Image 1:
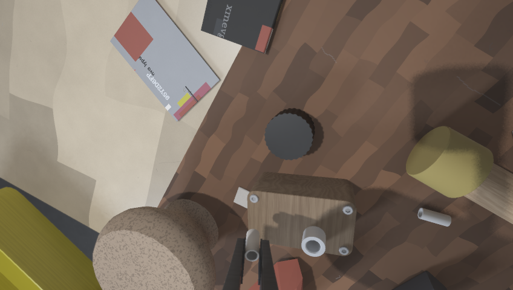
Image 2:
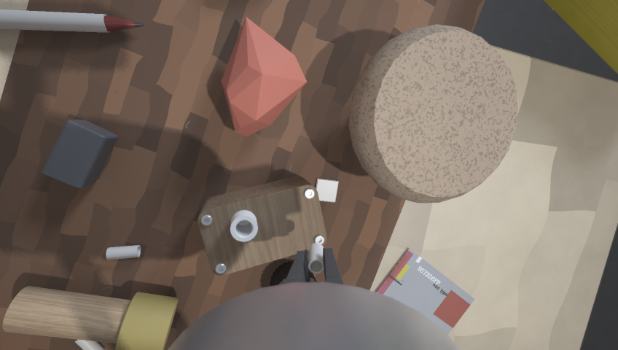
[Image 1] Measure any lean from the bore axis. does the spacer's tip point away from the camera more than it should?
yes
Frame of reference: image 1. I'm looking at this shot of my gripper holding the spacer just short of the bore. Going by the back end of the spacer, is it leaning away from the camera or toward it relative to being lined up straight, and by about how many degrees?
Toward the camera, 3°
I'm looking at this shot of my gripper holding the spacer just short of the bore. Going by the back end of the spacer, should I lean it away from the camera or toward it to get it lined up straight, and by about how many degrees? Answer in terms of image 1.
Away from the camera, 3°
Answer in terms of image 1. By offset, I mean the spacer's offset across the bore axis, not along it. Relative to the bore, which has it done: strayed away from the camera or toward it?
toward
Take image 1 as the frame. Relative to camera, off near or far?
Near
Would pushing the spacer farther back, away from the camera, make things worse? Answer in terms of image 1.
No
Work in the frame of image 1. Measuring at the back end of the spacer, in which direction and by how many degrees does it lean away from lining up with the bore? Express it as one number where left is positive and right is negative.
-14°
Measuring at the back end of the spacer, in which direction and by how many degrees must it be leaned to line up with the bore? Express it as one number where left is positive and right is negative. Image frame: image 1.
+14°
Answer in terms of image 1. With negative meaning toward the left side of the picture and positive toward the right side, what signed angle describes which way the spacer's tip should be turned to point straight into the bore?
+14°
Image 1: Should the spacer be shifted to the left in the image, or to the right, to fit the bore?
It should be shifted to the right.
